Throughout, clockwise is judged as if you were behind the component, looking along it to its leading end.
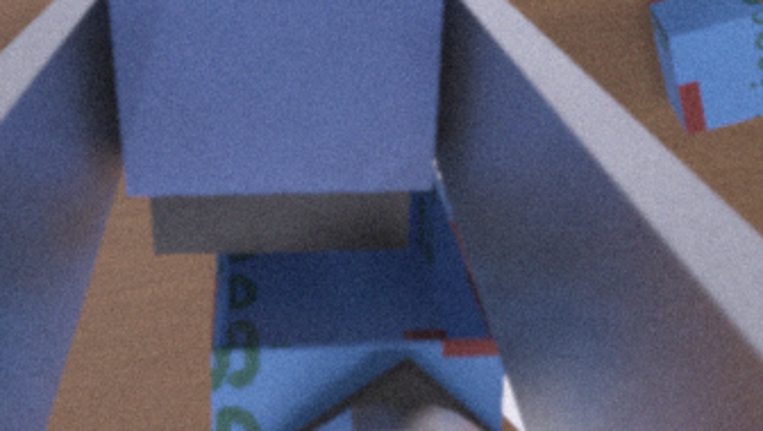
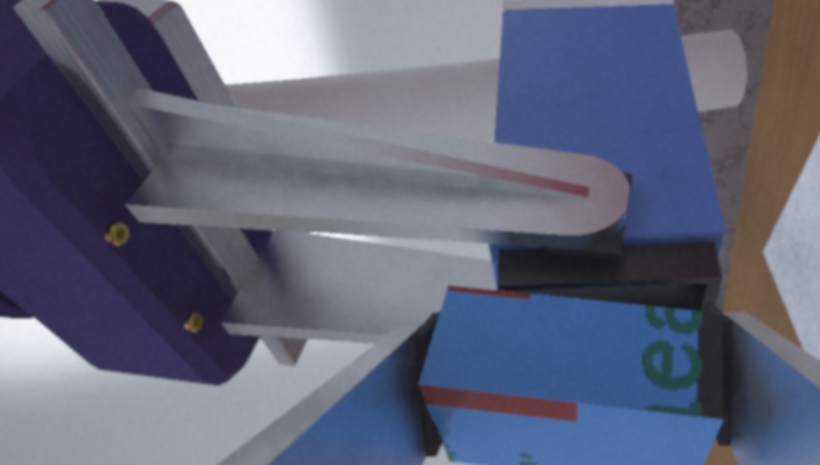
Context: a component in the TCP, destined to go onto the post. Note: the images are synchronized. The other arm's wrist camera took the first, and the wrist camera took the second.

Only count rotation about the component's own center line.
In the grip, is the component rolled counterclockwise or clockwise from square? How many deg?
1° clockwise
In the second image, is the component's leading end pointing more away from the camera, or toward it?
away
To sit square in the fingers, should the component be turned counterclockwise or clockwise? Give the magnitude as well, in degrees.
1° counterclockwise
